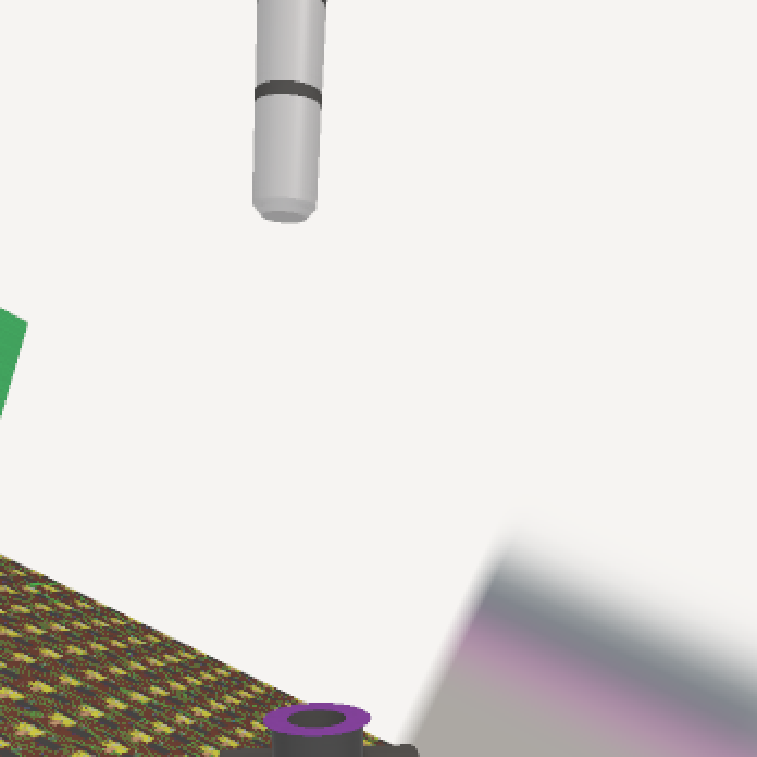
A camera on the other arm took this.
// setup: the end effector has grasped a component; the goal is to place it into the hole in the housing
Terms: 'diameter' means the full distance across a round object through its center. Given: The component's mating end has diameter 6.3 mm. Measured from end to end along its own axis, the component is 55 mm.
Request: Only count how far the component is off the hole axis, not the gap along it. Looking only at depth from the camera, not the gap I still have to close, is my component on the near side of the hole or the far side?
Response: It's on the far side.
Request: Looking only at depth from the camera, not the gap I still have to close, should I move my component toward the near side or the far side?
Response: Toward the near side.
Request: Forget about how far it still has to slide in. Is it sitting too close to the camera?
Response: No
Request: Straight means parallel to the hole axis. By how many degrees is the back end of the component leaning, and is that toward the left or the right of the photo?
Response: 5°, toward the right.
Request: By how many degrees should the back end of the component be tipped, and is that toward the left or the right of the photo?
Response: 5°, toward the left.
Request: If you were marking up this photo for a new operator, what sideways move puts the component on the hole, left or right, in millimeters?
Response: Right, 1.8 mm
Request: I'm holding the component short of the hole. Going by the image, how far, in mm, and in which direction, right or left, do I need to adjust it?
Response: 1.8 mm, right
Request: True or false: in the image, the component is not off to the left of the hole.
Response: False
